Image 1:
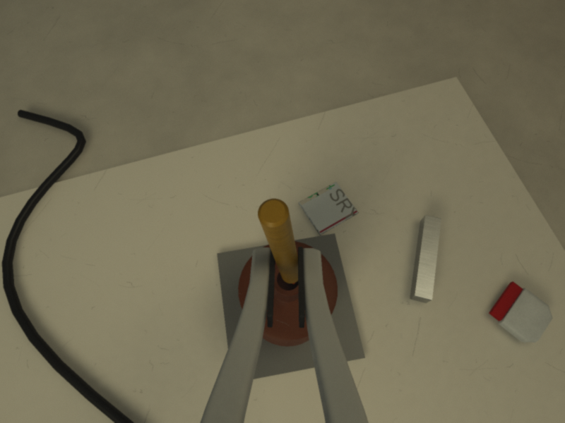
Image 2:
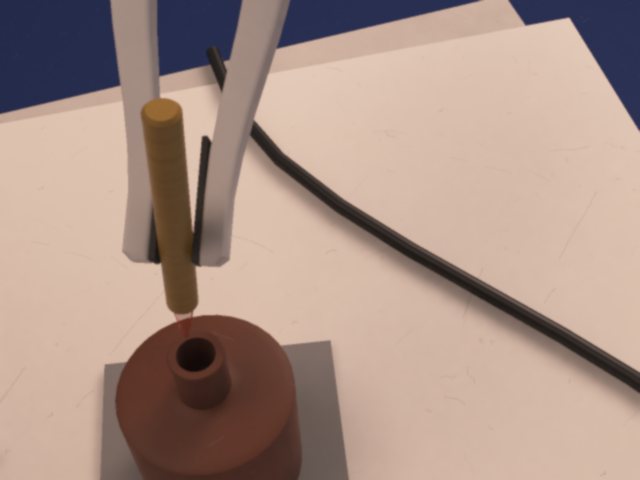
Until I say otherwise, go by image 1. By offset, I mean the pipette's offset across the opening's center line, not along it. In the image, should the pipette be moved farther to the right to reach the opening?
No
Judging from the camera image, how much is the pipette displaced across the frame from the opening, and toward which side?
3 mm toward the right
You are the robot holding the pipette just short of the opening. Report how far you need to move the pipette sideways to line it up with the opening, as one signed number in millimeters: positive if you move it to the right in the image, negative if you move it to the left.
-3 mm
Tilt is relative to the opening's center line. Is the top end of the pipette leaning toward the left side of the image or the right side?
Left side
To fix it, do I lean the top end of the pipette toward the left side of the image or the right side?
Right side
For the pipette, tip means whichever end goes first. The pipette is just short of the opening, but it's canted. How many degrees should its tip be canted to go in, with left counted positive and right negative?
+4.9°
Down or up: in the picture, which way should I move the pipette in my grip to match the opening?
up
